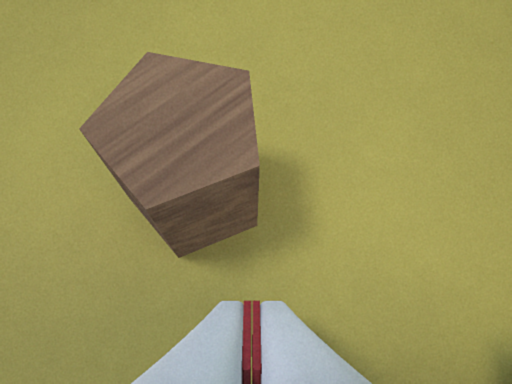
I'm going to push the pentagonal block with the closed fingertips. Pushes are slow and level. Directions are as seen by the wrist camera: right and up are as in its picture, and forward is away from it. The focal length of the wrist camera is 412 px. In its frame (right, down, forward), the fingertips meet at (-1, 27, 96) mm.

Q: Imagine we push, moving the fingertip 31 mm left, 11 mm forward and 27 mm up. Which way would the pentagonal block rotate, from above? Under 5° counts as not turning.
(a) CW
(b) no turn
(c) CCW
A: a

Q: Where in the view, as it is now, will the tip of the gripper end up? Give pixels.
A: (131, 193)
